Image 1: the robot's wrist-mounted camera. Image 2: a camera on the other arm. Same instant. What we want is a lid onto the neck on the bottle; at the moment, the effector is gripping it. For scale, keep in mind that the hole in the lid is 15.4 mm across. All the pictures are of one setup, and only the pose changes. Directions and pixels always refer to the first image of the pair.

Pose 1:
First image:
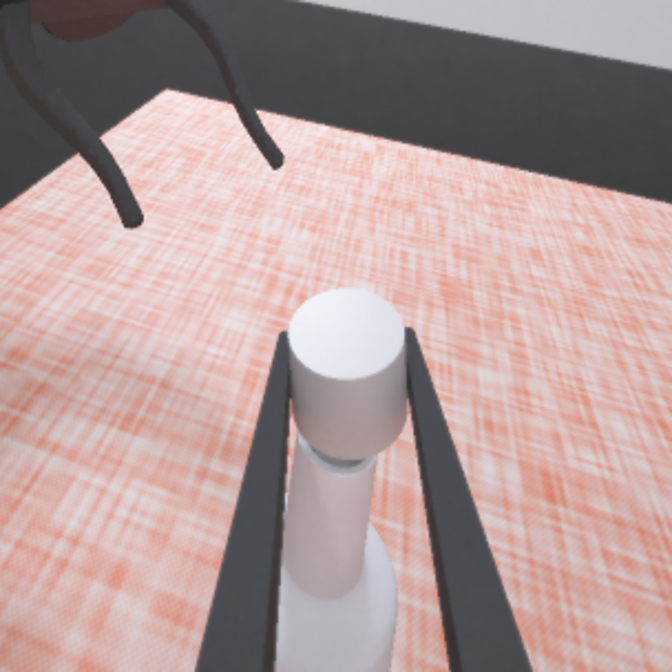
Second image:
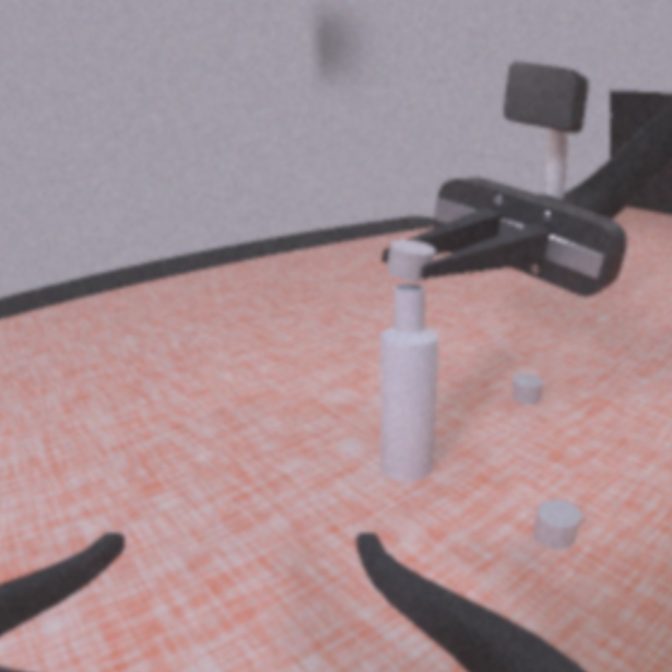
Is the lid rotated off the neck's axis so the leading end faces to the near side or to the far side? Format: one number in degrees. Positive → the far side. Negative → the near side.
+3
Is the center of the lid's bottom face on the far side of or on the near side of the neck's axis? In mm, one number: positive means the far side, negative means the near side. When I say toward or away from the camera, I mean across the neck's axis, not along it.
-0.9
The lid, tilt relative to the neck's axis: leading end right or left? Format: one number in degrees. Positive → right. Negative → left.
+10
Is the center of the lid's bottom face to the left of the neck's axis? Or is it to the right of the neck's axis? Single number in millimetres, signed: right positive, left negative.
+1.3

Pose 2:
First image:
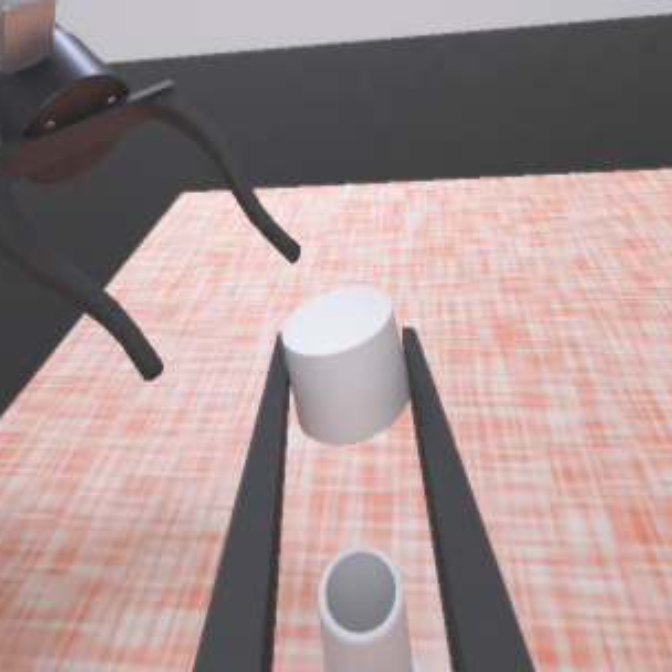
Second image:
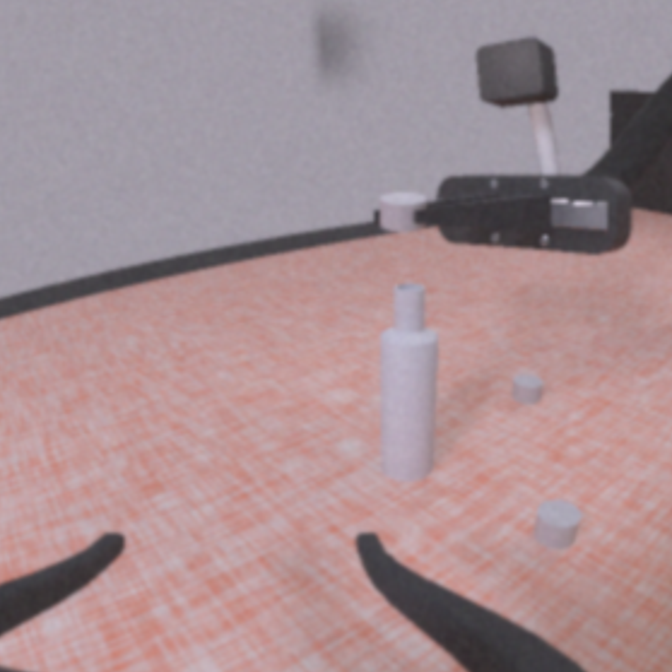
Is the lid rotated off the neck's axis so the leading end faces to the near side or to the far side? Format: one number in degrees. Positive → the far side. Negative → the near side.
-7
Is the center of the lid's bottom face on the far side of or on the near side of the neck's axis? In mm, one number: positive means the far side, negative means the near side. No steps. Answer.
+0.4
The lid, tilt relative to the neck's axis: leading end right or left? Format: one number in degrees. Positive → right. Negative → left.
+6
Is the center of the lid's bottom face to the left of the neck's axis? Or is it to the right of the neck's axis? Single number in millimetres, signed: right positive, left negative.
+2.7

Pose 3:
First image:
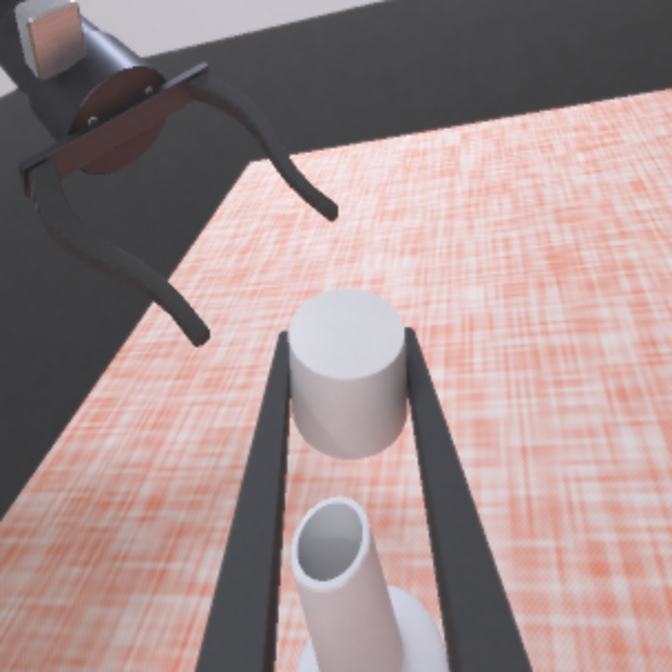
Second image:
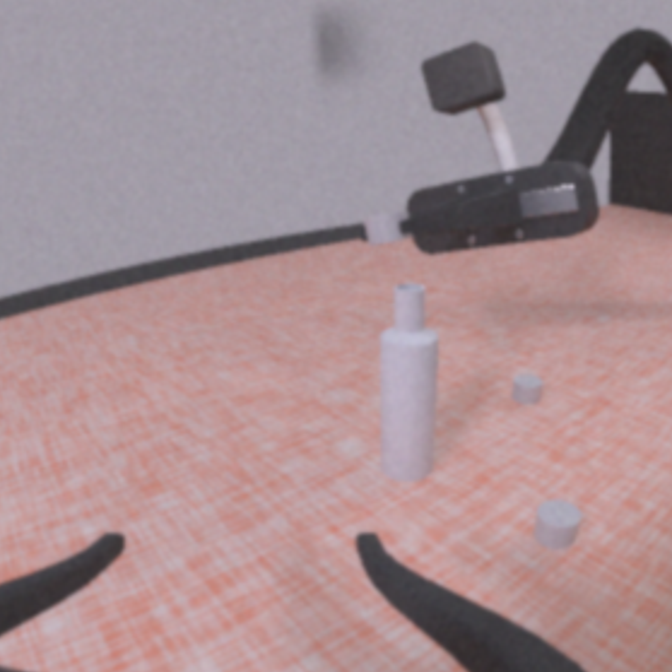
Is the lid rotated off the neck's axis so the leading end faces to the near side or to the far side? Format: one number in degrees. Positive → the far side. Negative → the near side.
+5
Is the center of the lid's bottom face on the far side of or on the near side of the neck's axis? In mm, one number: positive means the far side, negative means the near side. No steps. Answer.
-2.2
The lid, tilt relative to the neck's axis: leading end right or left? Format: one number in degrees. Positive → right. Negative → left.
-13
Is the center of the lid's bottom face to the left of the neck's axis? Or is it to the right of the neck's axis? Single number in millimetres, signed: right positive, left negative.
+9.4

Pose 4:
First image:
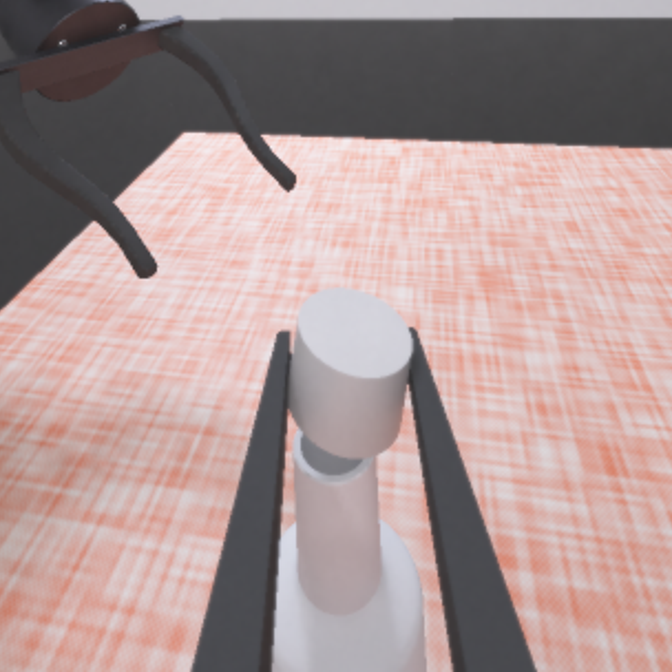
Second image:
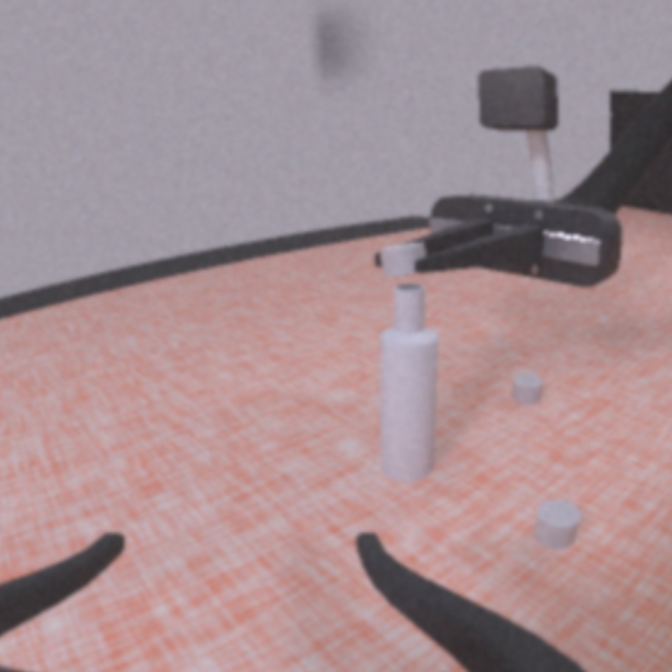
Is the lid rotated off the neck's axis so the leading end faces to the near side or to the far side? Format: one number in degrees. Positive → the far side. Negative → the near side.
+1
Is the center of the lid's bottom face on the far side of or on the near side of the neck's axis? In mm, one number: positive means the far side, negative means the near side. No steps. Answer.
0.0
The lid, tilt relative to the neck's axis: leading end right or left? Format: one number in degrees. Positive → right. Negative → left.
-11
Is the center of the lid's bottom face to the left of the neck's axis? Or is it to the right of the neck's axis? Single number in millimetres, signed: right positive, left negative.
+2.0

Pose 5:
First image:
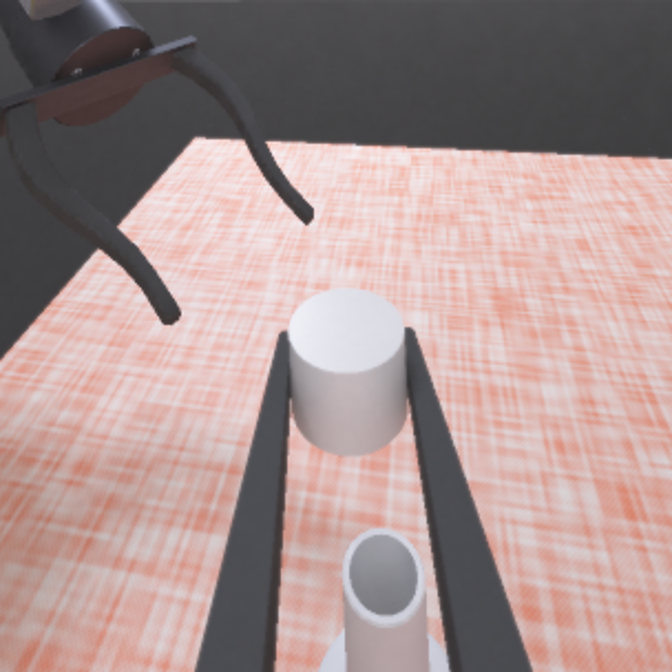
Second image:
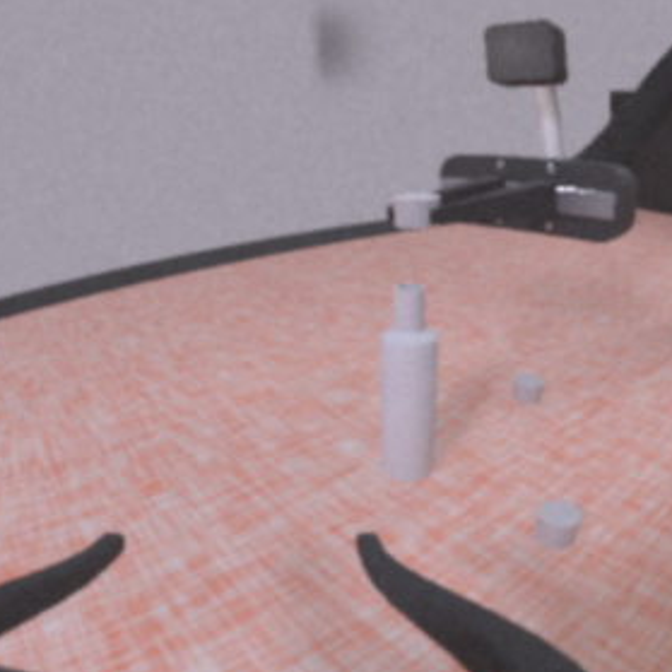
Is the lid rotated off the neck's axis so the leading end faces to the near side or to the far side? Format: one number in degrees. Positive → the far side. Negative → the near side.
-2
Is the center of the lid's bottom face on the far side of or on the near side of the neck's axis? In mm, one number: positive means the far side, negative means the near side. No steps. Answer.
-0.7
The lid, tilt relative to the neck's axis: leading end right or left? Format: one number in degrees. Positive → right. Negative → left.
0
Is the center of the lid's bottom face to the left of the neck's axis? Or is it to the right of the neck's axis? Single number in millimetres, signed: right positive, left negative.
-4.5

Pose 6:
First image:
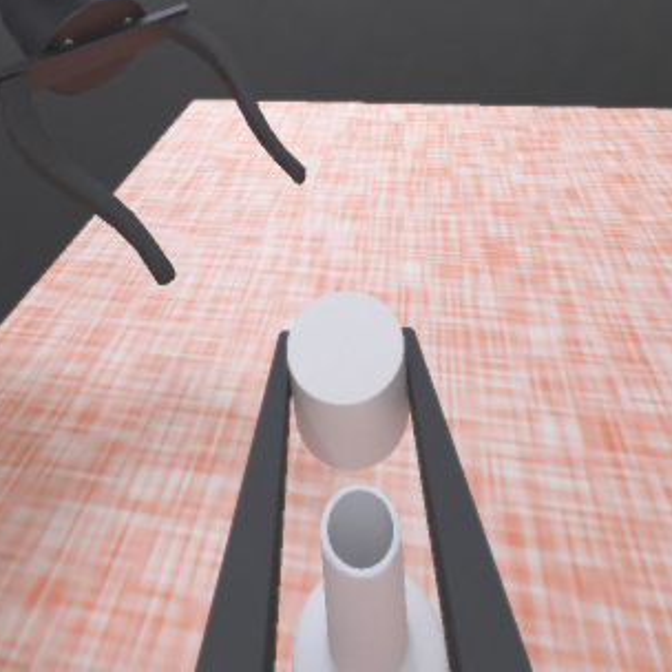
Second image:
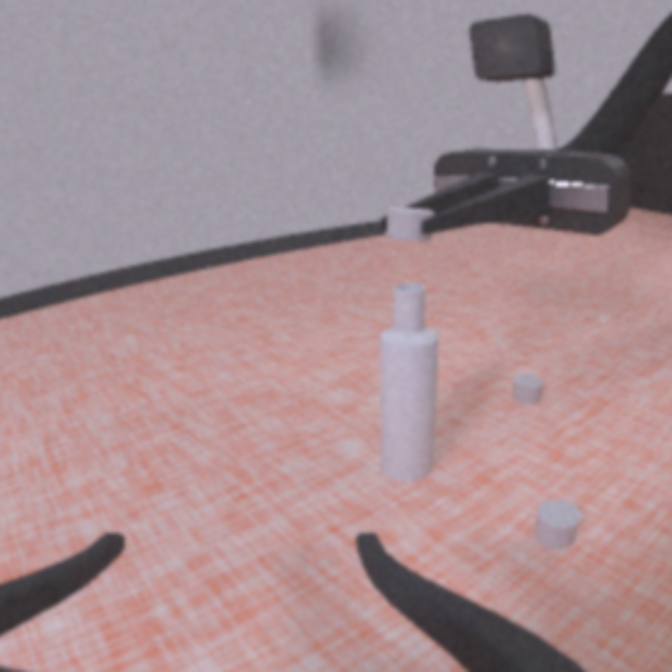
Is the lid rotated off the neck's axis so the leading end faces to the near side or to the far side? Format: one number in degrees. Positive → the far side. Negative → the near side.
+6
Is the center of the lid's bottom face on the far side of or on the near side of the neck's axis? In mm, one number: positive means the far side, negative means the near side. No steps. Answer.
-0.1
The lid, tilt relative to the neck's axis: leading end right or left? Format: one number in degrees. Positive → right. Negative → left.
+2
